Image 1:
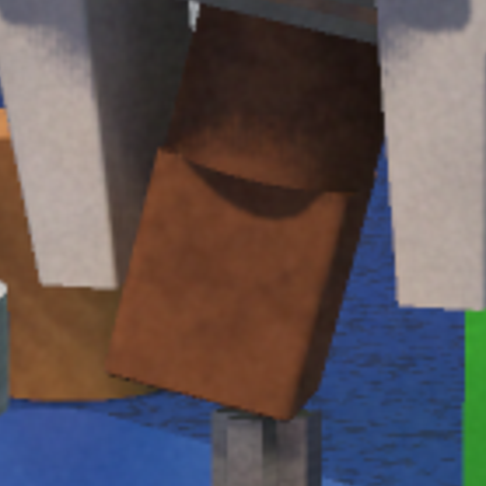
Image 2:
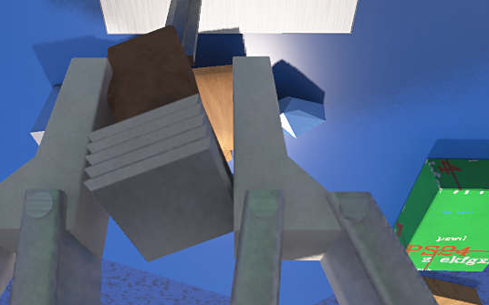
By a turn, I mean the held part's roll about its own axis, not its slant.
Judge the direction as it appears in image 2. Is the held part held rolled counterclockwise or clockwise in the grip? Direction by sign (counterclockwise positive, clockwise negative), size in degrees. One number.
14.9
